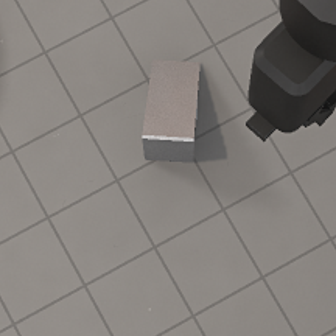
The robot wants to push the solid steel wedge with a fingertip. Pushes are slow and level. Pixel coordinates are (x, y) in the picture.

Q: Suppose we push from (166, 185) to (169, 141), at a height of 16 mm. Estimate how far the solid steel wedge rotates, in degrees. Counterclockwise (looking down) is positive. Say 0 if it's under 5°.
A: 0
